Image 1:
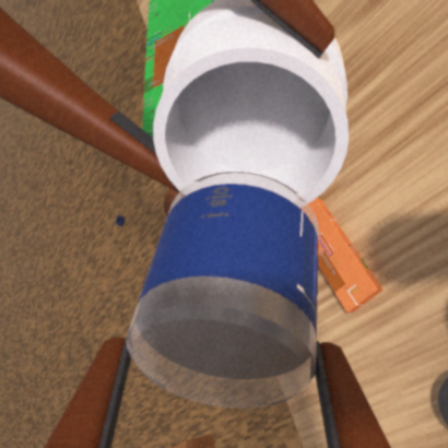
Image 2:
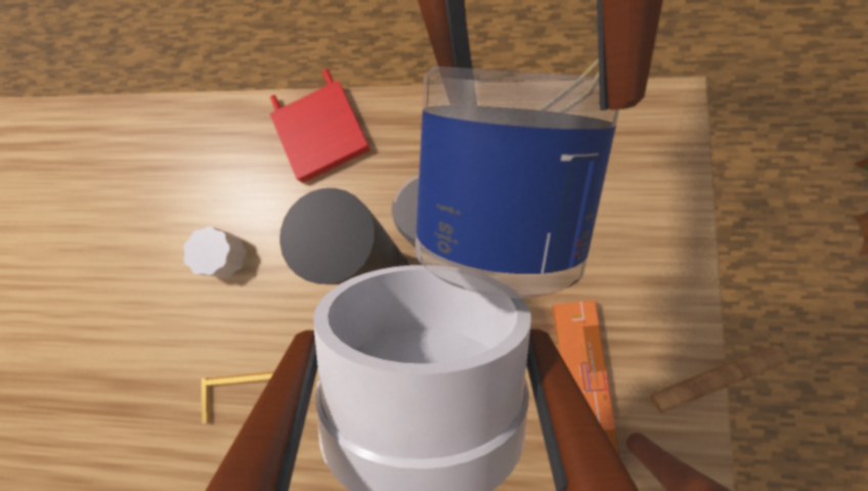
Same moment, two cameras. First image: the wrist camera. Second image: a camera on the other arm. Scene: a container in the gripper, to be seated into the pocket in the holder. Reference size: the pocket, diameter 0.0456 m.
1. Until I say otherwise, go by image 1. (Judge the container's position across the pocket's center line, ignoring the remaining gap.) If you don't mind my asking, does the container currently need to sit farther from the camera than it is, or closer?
closer
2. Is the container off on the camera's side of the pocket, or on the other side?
the other side
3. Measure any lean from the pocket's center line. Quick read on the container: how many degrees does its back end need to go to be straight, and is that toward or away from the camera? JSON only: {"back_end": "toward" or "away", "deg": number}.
{"back_end": "toward", "deg": 2}
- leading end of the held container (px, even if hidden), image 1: [242, 227]
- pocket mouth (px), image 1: [248, 146]
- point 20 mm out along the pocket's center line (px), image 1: [243, 192]
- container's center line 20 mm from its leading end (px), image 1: [233, 279]
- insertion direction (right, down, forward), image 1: [0.10, -0.73, 0.68]
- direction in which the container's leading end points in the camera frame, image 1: [0.15, -0.74, 0.65]
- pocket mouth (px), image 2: [422, 307]
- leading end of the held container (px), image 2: [497, 261]
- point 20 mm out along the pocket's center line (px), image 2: [422, 229]
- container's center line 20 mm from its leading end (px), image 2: [507, 187]
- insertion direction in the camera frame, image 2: [-0.01, 0.94, 0.35]
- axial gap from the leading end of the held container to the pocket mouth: 7.3 mm
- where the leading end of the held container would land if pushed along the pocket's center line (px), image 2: [495, 285]
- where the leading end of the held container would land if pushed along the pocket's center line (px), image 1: [244, 211]
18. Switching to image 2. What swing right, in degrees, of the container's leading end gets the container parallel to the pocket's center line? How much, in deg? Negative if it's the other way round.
+3
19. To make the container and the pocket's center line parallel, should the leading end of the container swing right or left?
right
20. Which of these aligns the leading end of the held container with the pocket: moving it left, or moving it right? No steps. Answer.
left
